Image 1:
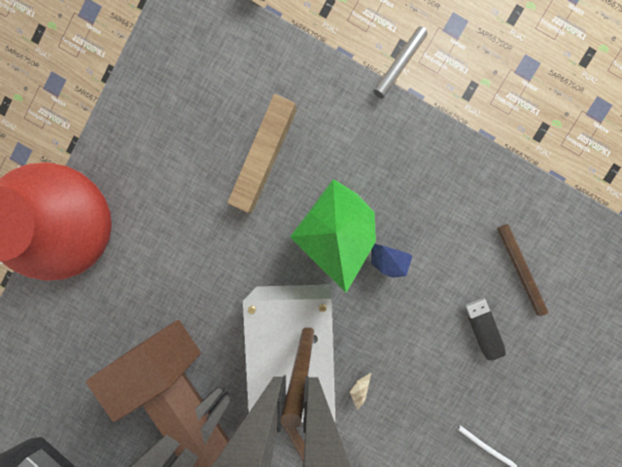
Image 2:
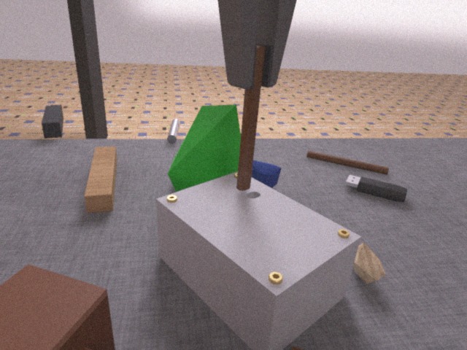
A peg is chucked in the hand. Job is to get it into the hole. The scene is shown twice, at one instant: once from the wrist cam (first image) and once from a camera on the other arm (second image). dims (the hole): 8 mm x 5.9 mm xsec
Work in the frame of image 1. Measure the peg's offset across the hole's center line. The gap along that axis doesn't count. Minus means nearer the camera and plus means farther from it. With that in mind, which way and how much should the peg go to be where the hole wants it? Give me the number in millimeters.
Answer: +5.5 mm
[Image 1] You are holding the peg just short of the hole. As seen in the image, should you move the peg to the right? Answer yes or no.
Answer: Yes
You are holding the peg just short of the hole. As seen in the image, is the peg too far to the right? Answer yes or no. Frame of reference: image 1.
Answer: No
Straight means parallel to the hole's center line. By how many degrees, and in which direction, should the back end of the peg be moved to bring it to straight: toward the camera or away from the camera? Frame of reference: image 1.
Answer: 3°, toward the camera
